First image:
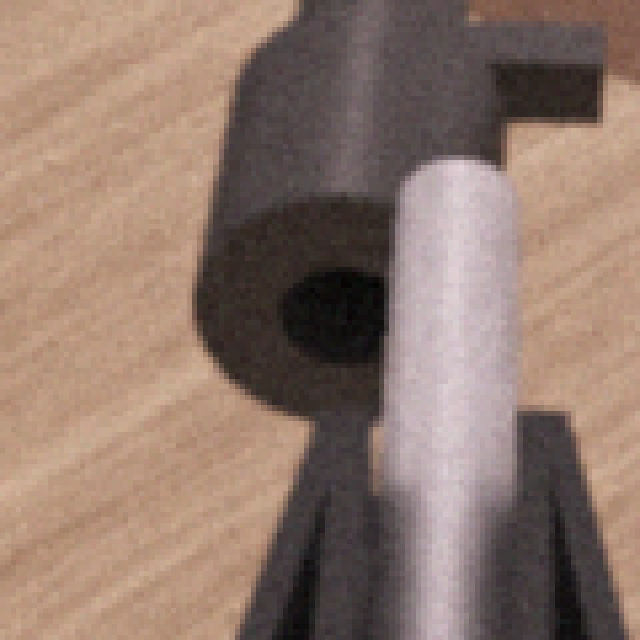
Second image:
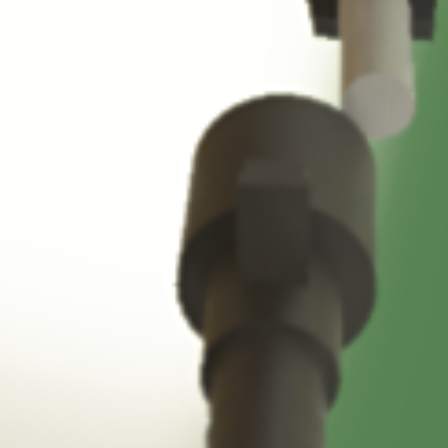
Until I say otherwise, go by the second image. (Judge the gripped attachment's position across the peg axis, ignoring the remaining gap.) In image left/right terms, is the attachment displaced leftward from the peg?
Yes

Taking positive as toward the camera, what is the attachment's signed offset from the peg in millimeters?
-7 mm

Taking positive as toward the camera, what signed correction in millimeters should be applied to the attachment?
+7 mm

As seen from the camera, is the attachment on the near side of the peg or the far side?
far
